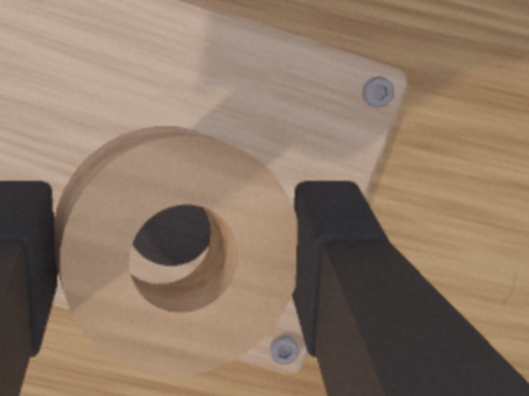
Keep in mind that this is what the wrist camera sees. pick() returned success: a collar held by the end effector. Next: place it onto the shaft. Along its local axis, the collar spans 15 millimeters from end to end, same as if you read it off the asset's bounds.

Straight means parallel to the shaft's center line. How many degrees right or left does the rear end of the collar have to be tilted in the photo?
12° left.

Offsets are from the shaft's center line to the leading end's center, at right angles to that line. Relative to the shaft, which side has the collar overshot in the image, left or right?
Left

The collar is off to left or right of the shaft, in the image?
Left
